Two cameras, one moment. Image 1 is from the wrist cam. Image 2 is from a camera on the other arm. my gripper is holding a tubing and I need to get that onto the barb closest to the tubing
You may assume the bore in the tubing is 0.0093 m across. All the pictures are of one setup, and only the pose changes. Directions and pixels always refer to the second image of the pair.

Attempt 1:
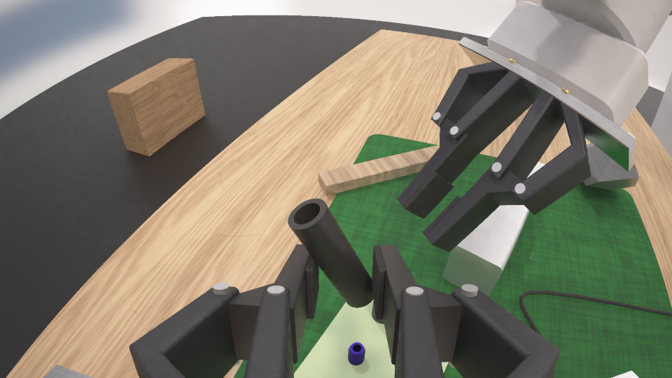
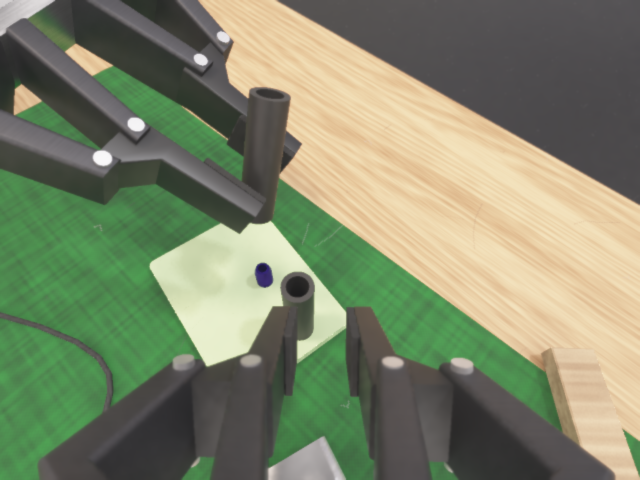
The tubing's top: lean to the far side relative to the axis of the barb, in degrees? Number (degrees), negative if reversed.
18
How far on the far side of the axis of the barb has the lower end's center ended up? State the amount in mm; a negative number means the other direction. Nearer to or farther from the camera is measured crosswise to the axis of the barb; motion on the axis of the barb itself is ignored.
-2
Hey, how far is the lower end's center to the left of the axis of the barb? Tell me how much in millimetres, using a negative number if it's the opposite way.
-2
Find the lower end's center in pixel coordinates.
(256, 214)

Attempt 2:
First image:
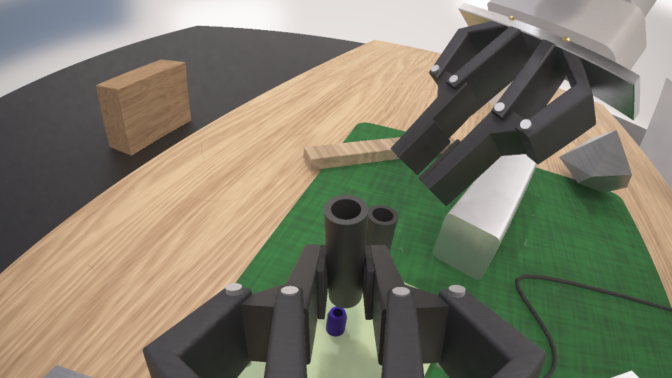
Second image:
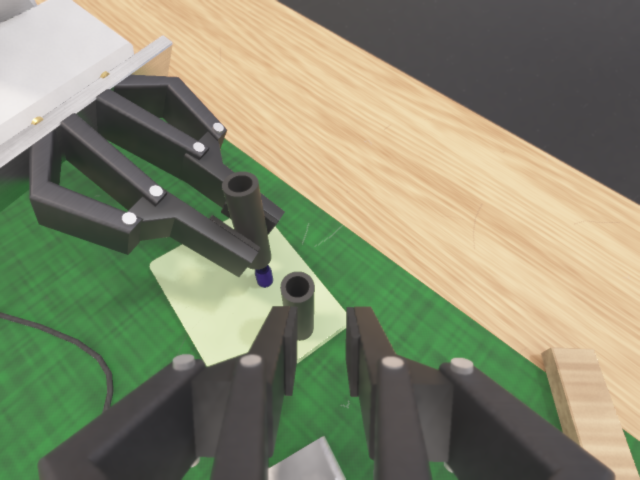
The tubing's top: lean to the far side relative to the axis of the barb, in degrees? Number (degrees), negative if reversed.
7
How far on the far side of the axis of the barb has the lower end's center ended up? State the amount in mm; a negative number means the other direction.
-1
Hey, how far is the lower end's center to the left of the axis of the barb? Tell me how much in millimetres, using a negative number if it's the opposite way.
1
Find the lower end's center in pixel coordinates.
(257, 258)

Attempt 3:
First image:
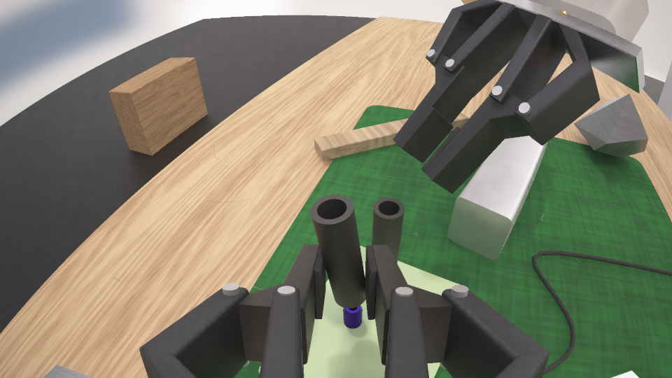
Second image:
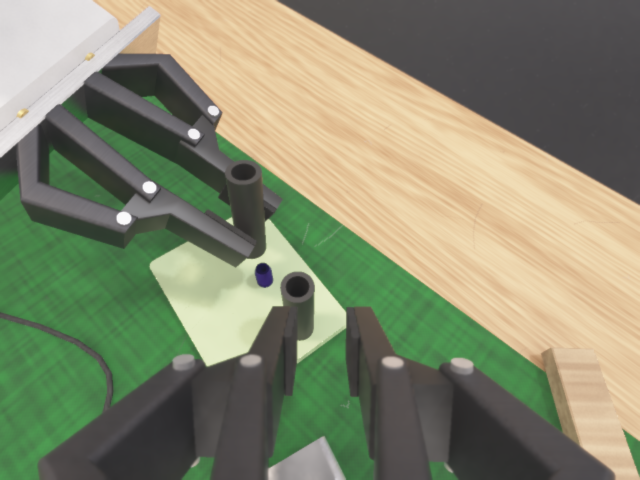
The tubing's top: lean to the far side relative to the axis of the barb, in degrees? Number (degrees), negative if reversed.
5
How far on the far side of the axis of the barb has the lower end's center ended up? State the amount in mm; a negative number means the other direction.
3
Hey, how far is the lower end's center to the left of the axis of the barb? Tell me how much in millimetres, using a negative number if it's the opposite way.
3
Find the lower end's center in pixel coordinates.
(251, 247)

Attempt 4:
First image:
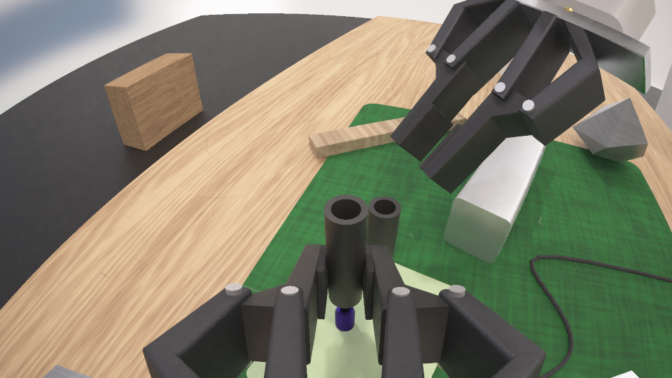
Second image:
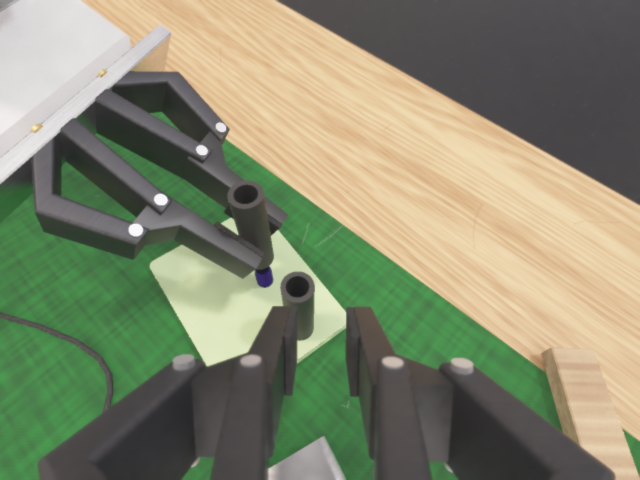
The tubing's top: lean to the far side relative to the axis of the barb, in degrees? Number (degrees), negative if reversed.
0
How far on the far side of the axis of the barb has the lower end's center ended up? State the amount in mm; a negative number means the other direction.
0
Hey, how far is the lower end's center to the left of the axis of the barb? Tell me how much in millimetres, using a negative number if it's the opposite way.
0
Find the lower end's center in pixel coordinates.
(259, 257)

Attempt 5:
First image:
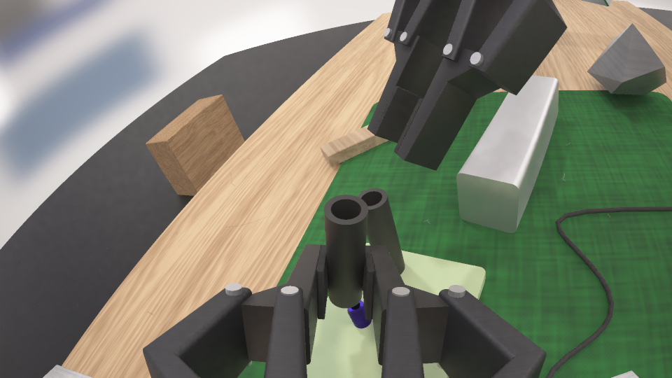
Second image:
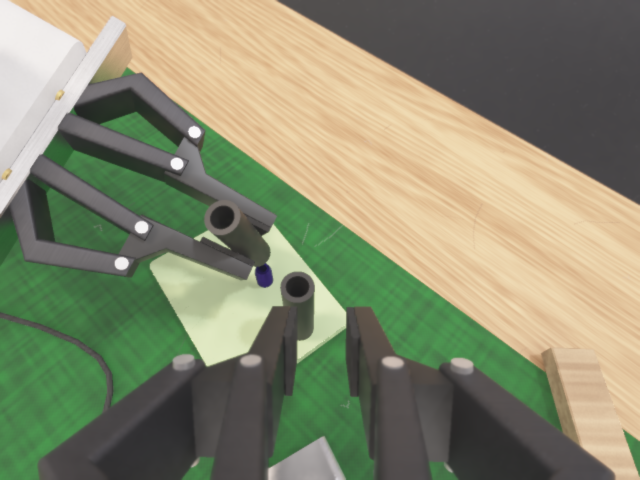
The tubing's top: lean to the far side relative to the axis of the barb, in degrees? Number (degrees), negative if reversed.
-12
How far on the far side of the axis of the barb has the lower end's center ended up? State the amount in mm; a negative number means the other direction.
2
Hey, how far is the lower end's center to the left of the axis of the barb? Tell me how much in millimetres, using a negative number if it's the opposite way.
1
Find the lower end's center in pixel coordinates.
(257, 253)

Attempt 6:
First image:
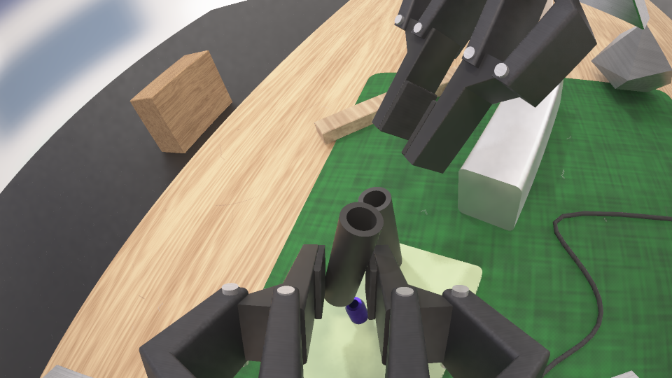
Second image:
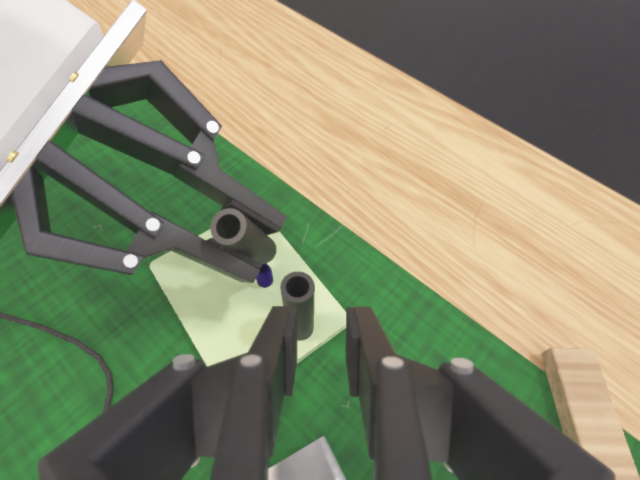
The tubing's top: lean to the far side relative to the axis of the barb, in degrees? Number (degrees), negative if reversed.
-18
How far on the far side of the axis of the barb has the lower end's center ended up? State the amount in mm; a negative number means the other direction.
3
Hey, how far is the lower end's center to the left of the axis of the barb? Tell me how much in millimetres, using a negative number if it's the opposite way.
-2
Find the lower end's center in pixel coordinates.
(262, 250)
